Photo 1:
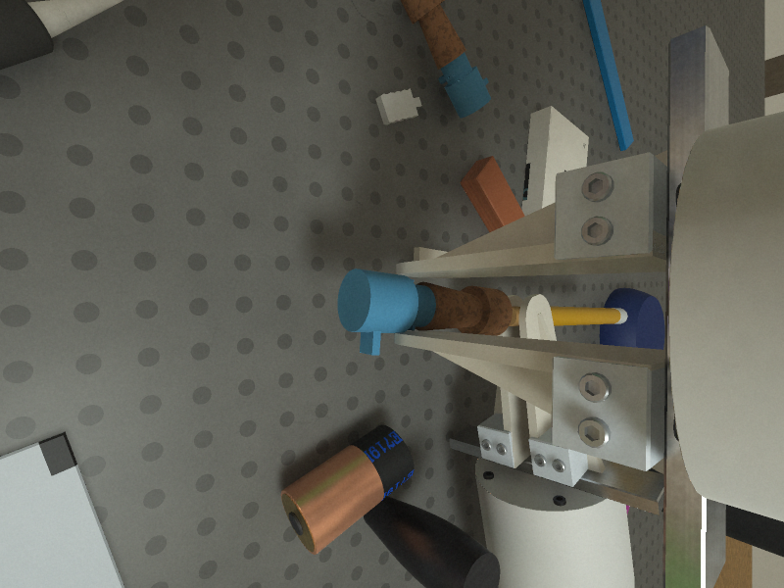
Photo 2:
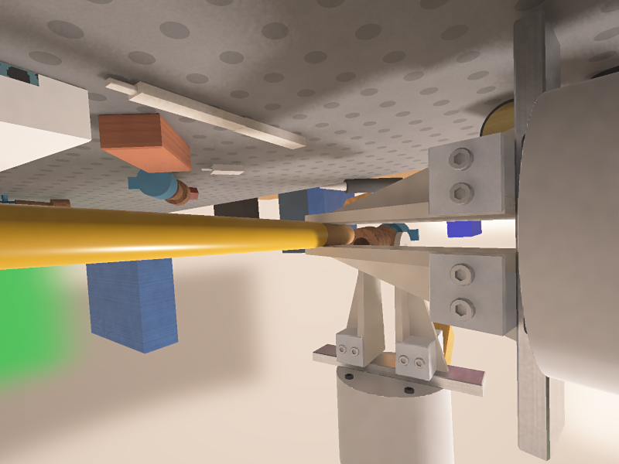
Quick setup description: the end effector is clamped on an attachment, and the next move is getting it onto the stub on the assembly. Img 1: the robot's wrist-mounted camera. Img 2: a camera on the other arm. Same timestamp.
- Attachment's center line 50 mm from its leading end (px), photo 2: (390, 236)
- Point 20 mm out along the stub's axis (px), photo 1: (479, 316)
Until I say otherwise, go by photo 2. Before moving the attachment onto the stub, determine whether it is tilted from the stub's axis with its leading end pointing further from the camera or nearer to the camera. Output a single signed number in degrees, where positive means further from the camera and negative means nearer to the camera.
-3
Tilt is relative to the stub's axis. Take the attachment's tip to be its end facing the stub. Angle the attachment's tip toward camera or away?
away
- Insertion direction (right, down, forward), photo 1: [0.74, 0.04, 0.67]
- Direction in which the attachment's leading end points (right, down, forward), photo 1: [0.80, 0.09, 0.59]
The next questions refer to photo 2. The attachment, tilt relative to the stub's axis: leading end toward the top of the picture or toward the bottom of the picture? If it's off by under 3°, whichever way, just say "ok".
Down
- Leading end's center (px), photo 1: (492, 312)
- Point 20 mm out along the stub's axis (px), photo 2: (364, 234)
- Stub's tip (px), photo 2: (345, 234)
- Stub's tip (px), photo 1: (507, 316)
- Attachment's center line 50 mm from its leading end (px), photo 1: (389, 303)
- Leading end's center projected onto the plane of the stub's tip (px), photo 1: (519, 312)
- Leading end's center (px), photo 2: (361, 246)
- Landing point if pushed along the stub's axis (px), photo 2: (342, 248)
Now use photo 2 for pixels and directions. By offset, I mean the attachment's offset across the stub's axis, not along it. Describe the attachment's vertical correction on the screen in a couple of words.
Move it up
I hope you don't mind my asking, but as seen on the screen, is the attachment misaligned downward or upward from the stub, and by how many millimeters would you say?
Downward, 5.8 mm
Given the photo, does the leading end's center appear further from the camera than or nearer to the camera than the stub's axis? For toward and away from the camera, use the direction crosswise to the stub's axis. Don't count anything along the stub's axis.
Further
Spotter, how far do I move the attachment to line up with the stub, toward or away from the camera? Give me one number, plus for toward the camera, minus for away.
+1.7 mm
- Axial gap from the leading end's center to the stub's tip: 19.6 mm
